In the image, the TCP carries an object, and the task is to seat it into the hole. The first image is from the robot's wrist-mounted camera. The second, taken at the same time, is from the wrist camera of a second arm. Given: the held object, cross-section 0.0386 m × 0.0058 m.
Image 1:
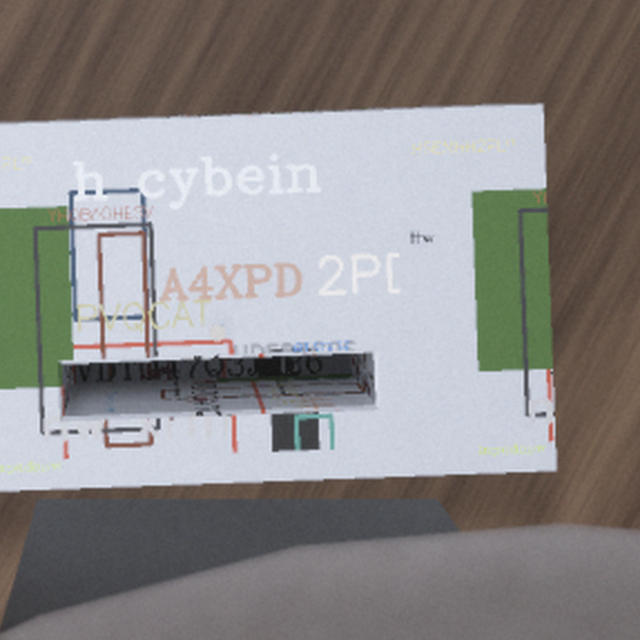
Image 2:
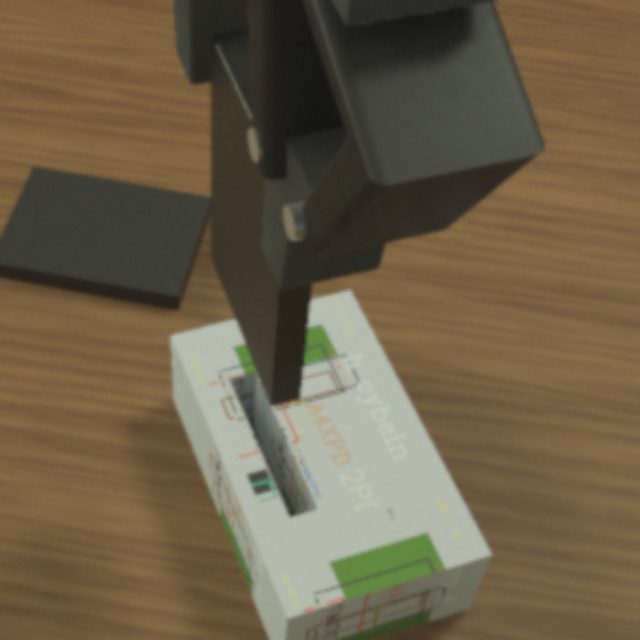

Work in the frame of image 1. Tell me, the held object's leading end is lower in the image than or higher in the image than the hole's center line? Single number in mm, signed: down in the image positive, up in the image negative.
5.6
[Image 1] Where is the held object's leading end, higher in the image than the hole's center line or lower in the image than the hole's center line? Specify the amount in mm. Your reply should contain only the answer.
Lower, 5.6 mm
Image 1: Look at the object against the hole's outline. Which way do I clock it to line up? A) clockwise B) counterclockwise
B
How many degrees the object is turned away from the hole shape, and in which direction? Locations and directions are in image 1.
2° clockwise
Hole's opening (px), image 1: (219, 385)
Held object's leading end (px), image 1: (237, 528)
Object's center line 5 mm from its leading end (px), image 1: (240, 545)
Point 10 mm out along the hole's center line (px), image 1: (223, 402)
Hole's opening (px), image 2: (272, 441)
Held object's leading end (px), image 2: (253, 326)
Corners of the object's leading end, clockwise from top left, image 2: (211, 259), (238, 253), (300, 399), (270, 407)
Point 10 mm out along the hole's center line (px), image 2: (274, 414)
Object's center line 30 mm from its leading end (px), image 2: (259, 212)
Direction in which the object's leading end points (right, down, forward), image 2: [-0.03, 0.55, 0.83]
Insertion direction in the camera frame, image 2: [-0.03, 0.55, 0.83]
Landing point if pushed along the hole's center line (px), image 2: (248, 446)
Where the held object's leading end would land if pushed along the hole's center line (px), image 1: (216, 430)
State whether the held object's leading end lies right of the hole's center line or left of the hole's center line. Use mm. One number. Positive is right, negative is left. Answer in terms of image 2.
-5.4
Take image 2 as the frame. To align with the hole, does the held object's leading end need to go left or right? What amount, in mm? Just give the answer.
Right, 5.4 mm
